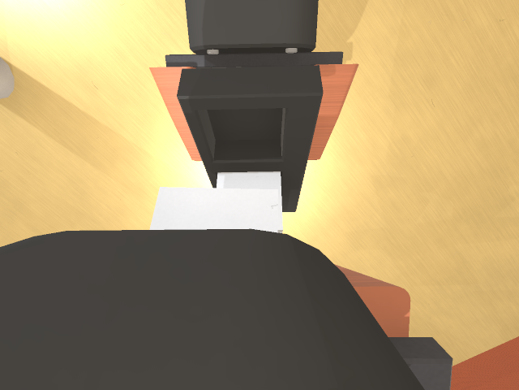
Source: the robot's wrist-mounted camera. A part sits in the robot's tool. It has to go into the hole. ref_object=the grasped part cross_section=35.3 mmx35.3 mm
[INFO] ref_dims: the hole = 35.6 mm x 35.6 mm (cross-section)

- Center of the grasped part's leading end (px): [226, 211]
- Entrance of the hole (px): [244, 139]
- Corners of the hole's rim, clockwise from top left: [197, 111], [285, 109], [281, 160], [213, 161]
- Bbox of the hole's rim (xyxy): [197, 109, 285, 161]
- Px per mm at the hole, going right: 2.2
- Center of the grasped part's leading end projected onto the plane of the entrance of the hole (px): [232, 123]
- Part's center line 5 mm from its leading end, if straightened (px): [225, 225]

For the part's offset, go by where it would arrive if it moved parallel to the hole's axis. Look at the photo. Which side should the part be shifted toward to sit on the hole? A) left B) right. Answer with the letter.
B

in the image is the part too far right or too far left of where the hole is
too far left

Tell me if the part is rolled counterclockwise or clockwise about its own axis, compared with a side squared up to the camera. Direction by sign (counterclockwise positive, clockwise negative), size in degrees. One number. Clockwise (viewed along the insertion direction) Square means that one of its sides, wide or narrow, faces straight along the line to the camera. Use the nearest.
10

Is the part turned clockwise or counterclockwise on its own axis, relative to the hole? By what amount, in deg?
0°

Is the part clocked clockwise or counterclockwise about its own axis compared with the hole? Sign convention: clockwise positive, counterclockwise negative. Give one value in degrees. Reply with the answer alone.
0

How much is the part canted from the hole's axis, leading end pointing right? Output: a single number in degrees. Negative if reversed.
2

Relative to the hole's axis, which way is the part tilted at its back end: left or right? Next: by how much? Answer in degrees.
Left, 2°

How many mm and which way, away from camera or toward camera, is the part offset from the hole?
10 mm toward the camera.
